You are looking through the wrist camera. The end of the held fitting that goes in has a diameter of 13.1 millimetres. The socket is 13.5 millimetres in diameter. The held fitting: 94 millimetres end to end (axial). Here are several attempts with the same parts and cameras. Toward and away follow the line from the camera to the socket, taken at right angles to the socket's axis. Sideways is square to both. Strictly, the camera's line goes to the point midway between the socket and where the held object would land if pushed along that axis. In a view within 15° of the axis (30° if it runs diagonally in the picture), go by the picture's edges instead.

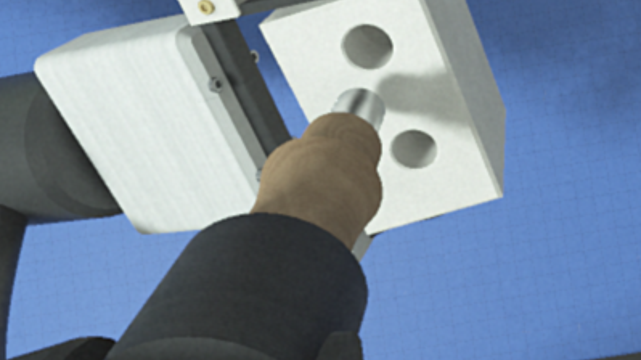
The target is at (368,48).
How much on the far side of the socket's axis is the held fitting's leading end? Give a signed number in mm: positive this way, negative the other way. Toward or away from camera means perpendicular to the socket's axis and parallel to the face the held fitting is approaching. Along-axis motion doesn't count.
11.7
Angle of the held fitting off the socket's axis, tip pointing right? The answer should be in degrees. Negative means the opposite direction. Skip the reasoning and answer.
0
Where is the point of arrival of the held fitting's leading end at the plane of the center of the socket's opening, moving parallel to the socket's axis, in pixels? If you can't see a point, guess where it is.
(369,90)
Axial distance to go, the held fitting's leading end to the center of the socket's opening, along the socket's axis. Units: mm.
11.0 mm

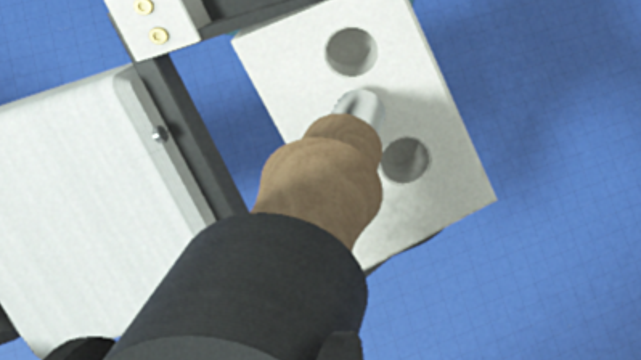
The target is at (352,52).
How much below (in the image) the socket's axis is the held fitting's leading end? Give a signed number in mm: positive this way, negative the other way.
15.2
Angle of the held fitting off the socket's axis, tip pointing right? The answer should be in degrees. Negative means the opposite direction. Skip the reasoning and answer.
17
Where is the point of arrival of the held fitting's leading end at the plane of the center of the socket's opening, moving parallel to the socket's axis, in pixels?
(360,108)
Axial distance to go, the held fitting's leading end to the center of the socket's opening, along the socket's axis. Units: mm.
Hard to tell from nearly end-on: probably 0 to 9 mm. A side view would help.

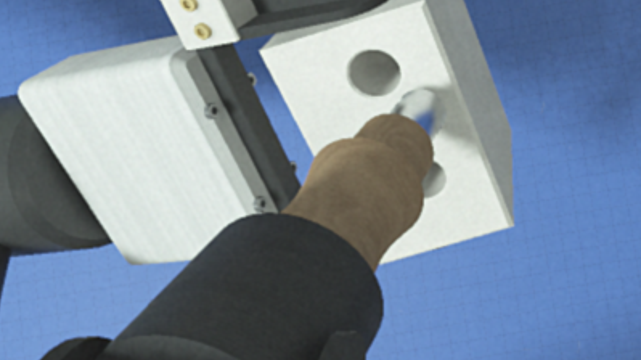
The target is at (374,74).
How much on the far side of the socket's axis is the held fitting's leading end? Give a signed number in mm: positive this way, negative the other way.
4.7
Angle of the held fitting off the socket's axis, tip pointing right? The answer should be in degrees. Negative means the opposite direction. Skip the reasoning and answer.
11
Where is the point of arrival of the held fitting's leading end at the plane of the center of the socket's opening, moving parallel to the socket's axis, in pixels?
(423,107)
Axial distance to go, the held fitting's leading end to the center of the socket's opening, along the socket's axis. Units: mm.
2.1 mm

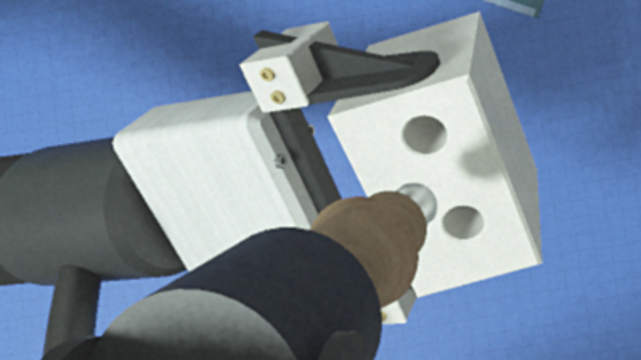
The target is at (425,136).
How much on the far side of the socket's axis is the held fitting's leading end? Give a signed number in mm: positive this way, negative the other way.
8.3
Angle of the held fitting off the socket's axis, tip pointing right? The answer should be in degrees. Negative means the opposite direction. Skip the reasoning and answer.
13
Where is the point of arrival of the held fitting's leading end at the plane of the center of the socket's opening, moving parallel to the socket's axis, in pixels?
(426,160)
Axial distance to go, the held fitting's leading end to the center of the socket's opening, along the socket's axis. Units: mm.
23.5 mm

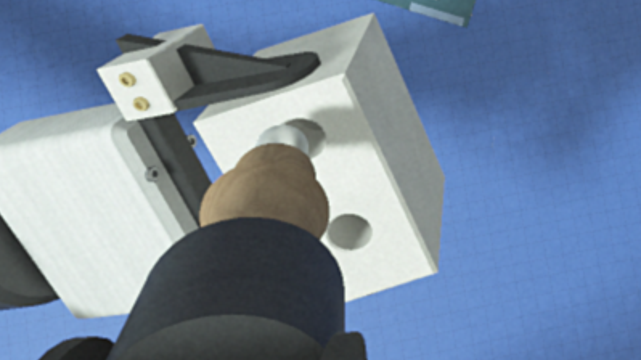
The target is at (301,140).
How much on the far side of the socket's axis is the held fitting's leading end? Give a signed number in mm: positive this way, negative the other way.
-3.1
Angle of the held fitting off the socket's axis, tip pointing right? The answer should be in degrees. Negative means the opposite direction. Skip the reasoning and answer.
-6
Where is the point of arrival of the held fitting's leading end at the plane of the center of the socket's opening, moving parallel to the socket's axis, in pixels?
(293,126)
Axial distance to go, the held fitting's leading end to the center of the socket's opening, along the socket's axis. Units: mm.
12.3 mm

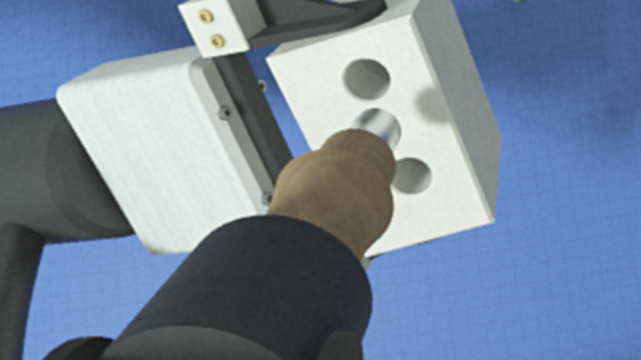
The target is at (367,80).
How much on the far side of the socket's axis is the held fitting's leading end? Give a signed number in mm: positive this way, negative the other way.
2.6
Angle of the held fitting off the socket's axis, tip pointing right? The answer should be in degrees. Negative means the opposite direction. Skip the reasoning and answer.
3
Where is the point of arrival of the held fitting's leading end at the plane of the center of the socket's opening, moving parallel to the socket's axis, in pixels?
(391,101)
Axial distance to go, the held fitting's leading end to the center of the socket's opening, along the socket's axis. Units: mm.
18.2 mm

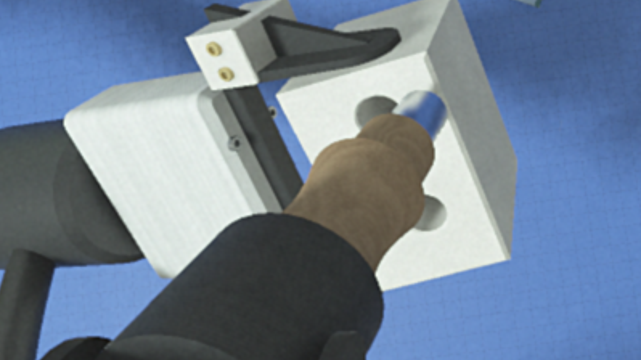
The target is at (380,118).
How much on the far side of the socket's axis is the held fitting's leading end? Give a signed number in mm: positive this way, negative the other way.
-12.0
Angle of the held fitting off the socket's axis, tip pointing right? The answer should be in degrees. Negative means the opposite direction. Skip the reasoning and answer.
8
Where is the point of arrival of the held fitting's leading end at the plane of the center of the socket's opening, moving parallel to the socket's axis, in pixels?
(429,97)
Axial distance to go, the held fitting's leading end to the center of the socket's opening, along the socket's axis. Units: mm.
8.5 mm

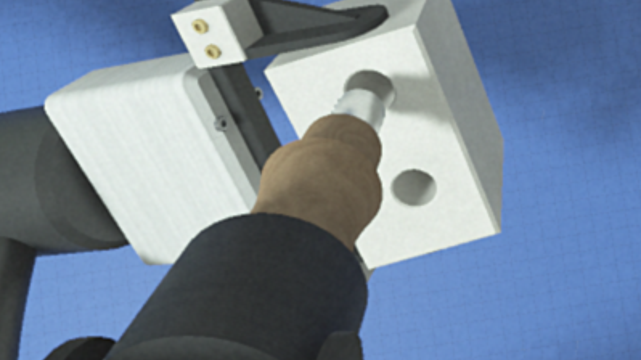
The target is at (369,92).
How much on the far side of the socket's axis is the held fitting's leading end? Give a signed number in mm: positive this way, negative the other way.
0.0
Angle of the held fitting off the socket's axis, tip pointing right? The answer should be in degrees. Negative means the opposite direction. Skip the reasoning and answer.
0
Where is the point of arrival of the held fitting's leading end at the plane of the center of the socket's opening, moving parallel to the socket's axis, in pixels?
(369,92)
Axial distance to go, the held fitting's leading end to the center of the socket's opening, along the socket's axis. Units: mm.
11.4 mm
